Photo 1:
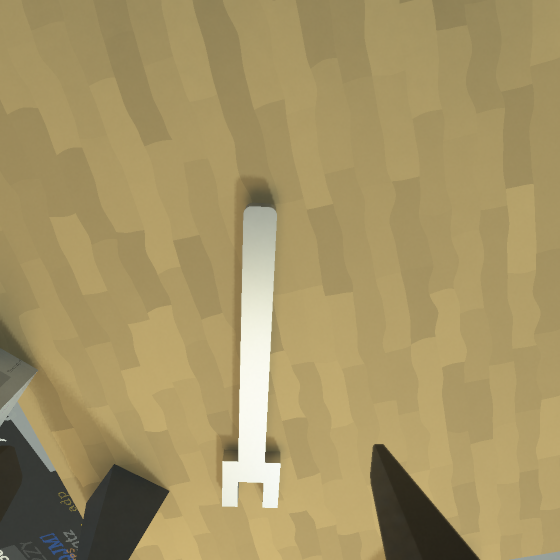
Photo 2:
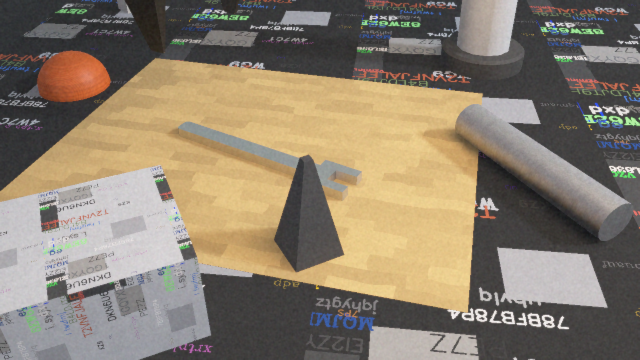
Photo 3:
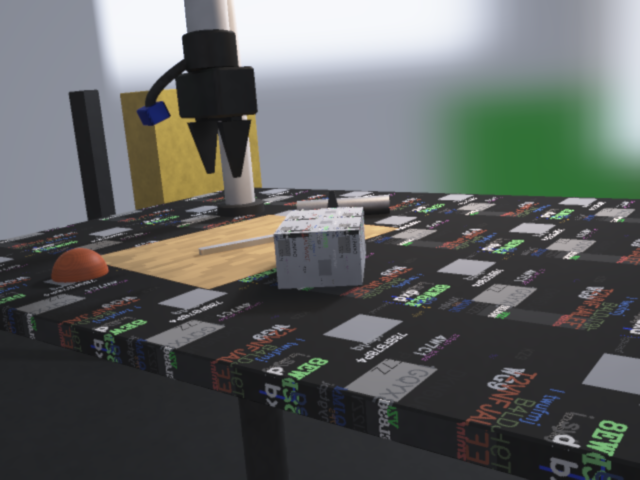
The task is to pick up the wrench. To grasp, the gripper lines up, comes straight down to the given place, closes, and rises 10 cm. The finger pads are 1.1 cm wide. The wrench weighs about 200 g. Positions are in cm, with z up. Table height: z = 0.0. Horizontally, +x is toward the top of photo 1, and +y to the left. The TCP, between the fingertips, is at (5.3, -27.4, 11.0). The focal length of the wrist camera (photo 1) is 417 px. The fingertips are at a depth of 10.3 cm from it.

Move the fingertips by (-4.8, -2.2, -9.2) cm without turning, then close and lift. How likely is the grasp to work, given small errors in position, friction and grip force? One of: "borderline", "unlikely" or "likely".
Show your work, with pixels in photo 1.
Open fingertips: (192, 394) and (368, 394)
Their height above the table: 1.8 cm
Way in: clear.
Between the pads: nothing. They close 0.9 cm short of it.
Answer: unlikely

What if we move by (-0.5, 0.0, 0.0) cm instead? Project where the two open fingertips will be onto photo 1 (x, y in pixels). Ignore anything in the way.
(23, 478) and (369, 477)

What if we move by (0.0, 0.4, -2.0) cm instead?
(46, 409) and (344, 408)
